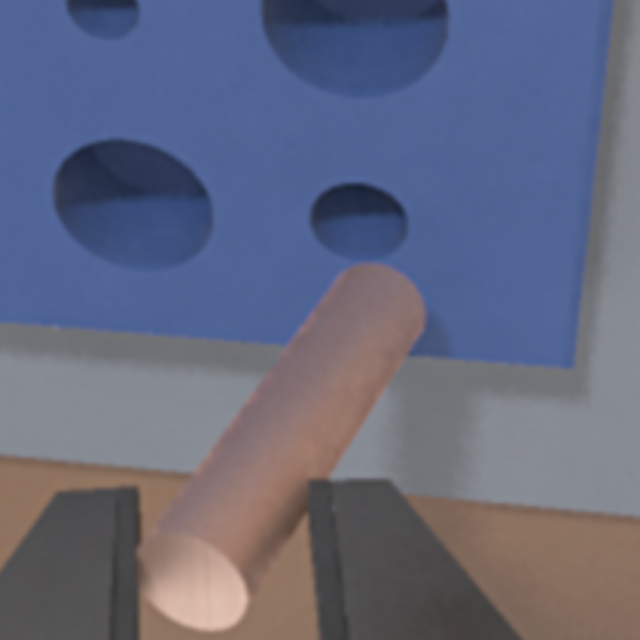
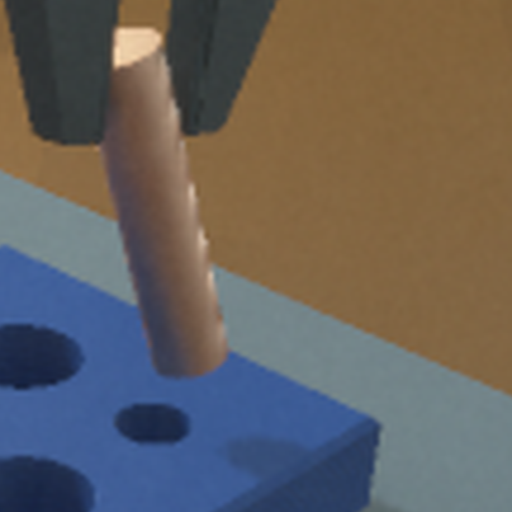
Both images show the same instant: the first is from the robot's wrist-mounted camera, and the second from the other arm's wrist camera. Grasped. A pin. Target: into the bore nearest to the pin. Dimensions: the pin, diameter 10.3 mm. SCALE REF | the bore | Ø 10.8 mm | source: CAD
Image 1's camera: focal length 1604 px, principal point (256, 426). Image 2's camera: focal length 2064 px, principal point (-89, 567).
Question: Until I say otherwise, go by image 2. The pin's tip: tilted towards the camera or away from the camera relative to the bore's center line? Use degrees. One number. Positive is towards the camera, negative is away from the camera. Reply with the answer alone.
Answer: -4
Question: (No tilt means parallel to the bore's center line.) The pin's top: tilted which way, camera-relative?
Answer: Toward the camera.
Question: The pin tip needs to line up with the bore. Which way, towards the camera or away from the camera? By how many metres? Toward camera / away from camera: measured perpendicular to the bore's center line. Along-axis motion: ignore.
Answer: towards, 0.0011 m
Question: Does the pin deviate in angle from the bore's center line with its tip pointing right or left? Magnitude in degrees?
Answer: right, 15°
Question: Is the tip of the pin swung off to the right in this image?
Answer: Yes.
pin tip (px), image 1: (377, 307)
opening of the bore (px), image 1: (358, 222)
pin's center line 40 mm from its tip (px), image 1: (217, 540)
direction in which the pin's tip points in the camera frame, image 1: [0.40, -0.55, 0.73]
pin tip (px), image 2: (190, 356)
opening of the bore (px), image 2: (153, 423)
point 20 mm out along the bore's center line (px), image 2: (164, 294)
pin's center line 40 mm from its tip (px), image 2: (128, 89)
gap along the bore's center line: 0.0103 m
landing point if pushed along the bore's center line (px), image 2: (184, 421)
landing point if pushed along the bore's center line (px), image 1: (390, 243)
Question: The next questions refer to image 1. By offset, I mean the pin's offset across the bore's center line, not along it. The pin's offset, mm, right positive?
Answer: 3.8 mm
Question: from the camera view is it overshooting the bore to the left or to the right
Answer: to the right
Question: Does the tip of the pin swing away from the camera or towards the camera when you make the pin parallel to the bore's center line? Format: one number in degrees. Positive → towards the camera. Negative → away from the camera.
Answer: 8
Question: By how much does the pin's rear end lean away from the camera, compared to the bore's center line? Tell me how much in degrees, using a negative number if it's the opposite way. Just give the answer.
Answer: -8
